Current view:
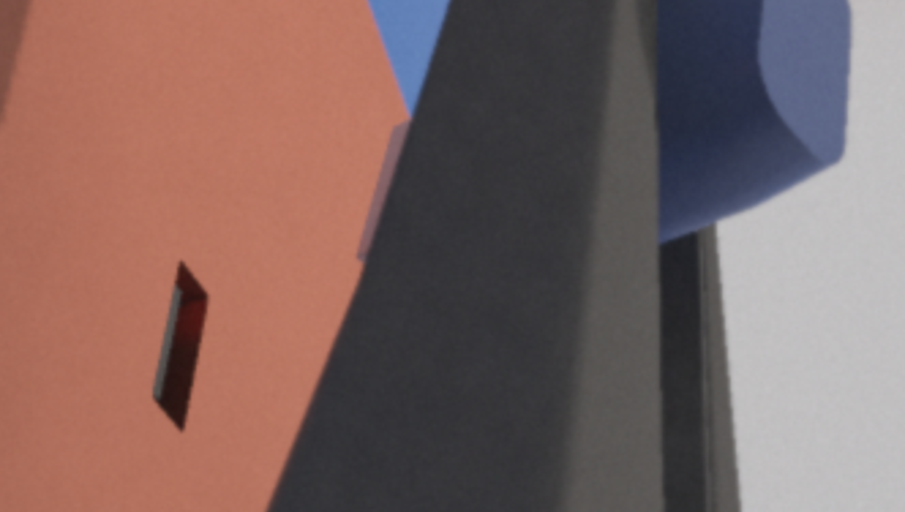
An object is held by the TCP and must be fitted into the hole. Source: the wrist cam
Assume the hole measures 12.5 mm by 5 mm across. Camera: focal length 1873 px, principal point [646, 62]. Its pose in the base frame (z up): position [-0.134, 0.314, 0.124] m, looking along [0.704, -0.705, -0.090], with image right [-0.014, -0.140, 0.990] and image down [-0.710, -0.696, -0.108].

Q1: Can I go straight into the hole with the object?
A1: Not yet. Tilt the object's back end 8° down in the image and 19° away from the camera, pivoting on its tip. Roll it 3° counterclockwise, as seen from its back end. Shift the object 6 mm down in the image and 5 mm away from the camera. Then slide it straight in.
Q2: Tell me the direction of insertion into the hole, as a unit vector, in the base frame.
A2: [0.00, -0.15, -0.99]
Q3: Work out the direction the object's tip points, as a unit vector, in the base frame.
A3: [0.10, -0.47, -0.88]
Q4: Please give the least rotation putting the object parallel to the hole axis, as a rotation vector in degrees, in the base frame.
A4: [19, 6, -1]
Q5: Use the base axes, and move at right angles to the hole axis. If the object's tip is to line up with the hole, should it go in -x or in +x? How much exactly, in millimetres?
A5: 1 mm -x
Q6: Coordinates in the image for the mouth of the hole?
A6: [181, 344]
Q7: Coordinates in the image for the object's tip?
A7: [394, 208]
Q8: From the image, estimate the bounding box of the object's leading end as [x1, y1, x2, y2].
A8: [352, 125, 432, 296]
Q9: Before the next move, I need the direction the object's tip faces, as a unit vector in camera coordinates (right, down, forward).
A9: [-0.80, 0.35, 0.48]
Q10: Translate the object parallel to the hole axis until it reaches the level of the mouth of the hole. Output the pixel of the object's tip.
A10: [131, 264]
